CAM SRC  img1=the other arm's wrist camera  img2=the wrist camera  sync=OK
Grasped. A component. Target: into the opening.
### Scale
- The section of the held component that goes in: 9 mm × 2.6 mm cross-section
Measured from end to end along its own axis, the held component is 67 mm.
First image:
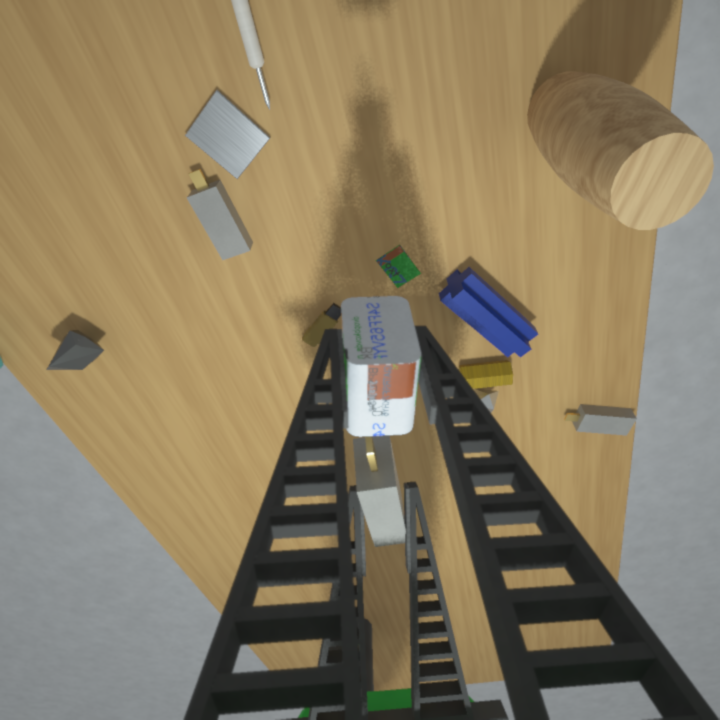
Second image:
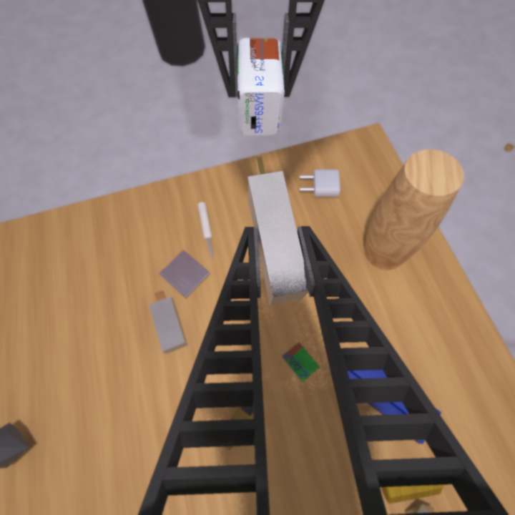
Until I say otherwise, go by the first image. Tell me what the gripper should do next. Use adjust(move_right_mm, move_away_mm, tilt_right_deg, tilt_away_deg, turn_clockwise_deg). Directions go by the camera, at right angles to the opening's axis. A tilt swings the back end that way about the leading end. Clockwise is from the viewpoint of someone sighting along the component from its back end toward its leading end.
adjust(-2.1, 2.8, -9, -7, 0)

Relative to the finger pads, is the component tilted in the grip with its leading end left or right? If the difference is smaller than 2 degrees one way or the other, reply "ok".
Left
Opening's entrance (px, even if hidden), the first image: [364, 390]
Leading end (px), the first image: [369, 443]
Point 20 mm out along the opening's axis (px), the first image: [363, 428]
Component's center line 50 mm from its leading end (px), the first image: [384, 503]
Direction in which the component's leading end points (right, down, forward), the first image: [-0.15, -0.66, -0.74]
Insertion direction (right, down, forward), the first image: [0.01, -0.75, -0.66]
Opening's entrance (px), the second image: [253, 122]
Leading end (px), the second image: [258, 161]
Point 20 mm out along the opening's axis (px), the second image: [254, 155]
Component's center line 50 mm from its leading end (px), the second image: [280, 260]
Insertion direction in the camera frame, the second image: [-0.03, -0.93, 0.36]
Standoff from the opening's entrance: 25.6 mm
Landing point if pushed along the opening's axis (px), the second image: [257, 118]
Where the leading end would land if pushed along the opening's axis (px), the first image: [370, 396]

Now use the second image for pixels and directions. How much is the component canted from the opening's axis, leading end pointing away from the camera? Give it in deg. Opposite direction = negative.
-7

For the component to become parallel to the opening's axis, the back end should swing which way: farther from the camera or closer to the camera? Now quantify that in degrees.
Closer, 7 degrees
